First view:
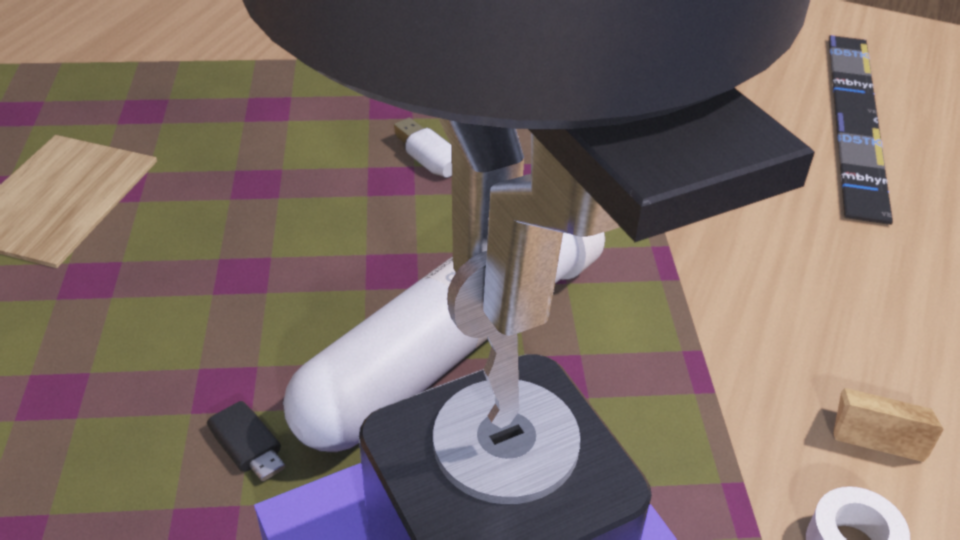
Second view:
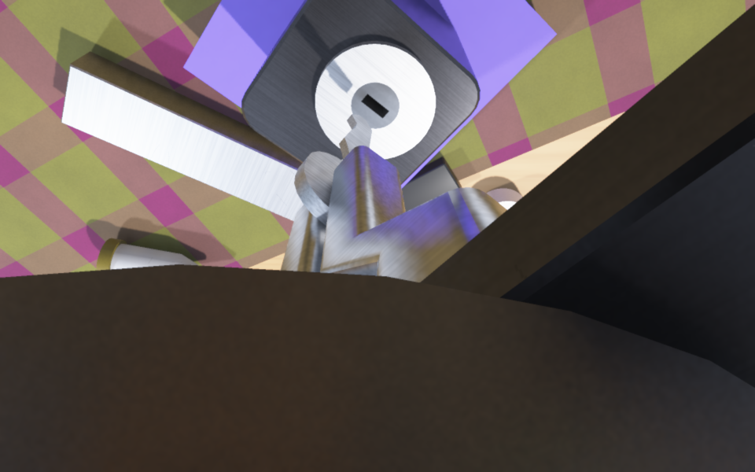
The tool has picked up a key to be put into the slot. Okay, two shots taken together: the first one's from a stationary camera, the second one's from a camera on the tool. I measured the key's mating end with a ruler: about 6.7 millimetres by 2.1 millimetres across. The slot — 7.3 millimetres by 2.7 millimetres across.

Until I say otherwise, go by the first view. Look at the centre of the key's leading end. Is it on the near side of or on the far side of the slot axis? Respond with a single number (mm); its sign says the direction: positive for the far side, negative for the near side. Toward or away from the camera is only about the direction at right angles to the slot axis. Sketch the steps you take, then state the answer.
The first view: leading end at (502, 422), slot at (506, 434)
The second view: leading end at (359, 120), slot at (375, 106)
Let g be the gap along the axis, d the offset away from the first view's camera, and s the offset to the right in the first view
s ≈ -0.9 mm
In the first view it looks 2.4 mm out along the axis: 0.61 g + 0.79 d = 2.4
In the second view it looks -3.6 mm across the axis (right is positive): 0.93 d + 0.37 s = -3.6
Solving: g = 8.5 mm, d = -3.5 mm
Final answer: -3.5
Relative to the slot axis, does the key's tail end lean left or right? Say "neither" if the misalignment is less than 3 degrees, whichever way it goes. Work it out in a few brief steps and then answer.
Leading end at (502, 422)
20 mm back along its center line: (499, 357)
If it were straight, that would be at (507, 356)
The difference has a component of 7.1 px left
At about 5.22 px/mm, that's 7.1 / 5.22 = 1.4 mm
Its tail end leans asin(1.4 / 20) = 4° that way, so its leading end points right
Final answer: left
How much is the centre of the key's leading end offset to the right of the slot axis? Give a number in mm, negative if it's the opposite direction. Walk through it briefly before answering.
Leading end at (502, 422), slot at (506, 434)
Gap along the axis ≈ 8.4 mm
Pushed straight in, it lands at (501, 447)
Its miss has a component of 4.4 px left
Scale that way ≈ 4.71 px/mm
Offset = 4.4 / 4.71 = 0.9 mm
Final answer: -0.9
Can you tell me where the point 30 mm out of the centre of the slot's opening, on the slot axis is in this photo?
(513, 338)
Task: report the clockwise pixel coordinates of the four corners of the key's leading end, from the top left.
(496, 420), (504, 417), (509, 424), (501, 428)
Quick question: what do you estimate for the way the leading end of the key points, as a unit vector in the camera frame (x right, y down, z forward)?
[0.04, 0.73, 0.69]
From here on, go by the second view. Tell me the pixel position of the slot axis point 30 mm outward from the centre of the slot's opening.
(372, 162)
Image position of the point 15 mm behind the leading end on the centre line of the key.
(354, 145)
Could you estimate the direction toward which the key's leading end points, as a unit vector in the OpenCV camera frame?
[0.05, -0.56, 0.83]
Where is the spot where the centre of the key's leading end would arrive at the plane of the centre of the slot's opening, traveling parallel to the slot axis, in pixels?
(361, 107)
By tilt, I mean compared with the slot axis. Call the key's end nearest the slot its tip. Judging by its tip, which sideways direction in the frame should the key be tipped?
Left
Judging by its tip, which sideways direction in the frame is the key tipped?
Right
